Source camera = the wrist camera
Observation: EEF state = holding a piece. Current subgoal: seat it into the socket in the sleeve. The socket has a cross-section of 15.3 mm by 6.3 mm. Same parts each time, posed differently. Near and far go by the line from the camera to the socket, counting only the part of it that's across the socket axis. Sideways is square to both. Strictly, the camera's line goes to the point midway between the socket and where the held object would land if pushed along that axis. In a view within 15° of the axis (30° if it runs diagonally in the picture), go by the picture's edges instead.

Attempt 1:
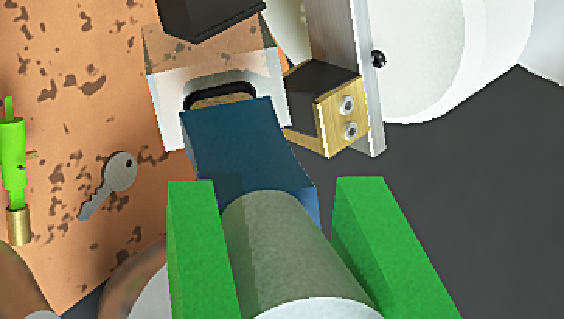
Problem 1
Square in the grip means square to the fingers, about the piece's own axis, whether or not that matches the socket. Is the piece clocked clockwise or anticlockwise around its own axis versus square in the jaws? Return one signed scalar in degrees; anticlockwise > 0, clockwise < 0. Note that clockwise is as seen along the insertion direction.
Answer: 9

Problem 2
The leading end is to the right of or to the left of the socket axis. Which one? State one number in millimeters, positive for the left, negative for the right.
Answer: 0.0

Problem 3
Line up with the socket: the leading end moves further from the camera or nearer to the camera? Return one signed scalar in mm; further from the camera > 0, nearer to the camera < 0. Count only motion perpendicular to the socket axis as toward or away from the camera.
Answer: -0.2

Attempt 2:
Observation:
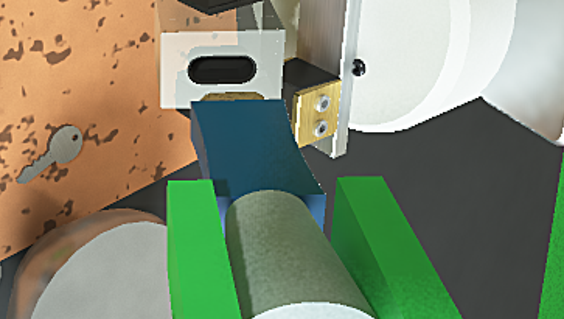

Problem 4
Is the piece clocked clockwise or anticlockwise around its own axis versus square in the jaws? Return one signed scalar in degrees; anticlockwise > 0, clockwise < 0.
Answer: 0

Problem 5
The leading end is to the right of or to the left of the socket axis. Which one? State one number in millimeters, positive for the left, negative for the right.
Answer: 0.0

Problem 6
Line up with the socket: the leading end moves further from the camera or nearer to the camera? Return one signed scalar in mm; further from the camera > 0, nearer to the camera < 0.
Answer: 0.0

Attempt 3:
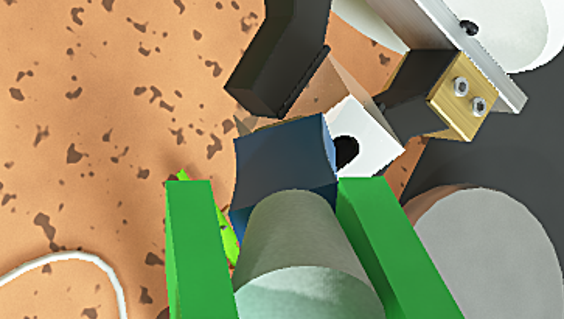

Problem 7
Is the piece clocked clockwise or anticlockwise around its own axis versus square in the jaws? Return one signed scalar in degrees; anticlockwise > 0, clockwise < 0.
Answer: 20

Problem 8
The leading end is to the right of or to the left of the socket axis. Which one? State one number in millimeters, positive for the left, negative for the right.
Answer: 6.5

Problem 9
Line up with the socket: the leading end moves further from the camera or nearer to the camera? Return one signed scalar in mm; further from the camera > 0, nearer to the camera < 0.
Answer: 12.8

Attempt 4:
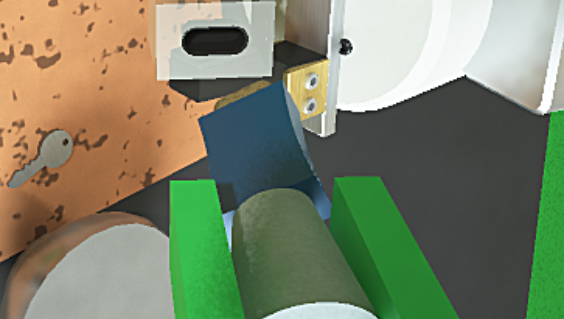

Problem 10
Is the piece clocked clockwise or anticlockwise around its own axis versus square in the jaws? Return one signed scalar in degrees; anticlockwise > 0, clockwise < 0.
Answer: 28

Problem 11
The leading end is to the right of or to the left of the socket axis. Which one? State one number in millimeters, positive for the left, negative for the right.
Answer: -1.0

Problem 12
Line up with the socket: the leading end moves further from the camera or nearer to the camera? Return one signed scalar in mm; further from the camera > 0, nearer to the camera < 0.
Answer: -4.7

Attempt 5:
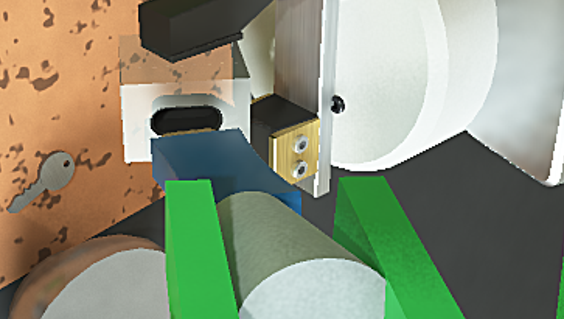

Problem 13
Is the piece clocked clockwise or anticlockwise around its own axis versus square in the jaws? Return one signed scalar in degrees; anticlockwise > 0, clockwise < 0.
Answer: 3

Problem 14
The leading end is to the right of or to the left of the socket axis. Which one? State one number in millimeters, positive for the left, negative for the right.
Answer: 0.4

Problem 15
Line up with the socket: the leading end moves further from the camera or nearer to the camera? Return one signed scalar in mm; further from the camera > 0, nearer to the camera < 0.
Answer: -2.2

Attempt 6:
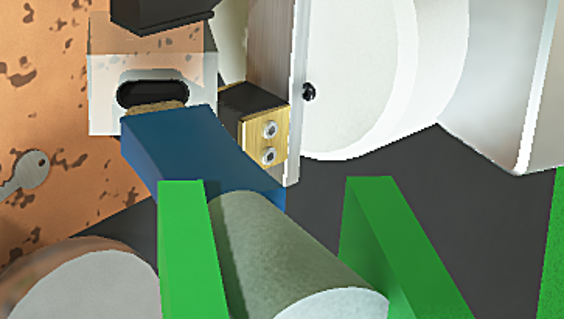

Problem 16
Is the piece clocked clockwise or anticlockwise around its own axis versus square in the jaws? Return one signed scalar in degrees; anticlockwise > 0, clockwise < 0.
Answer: 0

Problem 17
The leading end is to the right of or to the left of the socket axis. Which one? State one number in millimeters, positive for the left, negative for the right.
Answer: 0.2

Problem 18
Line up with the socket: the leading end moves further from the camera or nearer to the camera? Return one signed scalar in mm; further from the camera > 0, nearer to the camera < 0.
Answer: -1.8

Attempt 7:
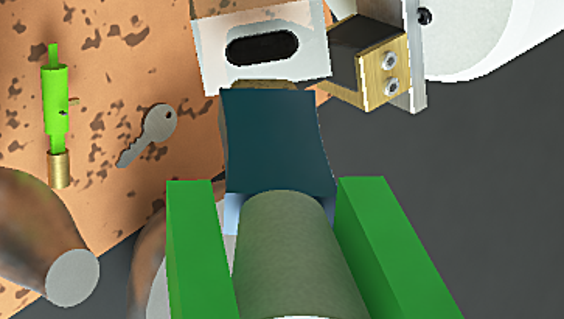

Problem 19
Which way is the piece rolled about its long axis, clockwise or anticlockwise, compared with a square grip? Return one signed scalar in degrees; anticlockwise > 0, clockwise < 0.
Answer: 0

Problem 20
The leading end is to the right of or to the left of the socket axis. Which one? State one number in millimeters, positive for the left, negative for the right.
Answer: 1.7

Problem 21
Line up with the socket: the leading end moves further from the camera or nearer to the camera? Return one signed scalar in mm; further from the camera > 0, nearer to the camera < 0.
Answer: -4.5

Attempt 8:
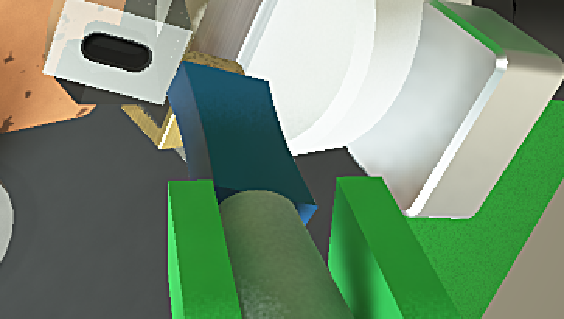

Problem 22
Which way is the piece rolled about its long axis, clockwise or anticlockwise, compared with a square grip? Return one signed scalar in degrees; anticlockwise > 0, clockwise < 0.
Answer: -21

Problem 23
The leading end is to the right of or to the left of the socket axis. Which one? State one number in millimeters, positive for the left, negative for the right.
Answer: -19.9
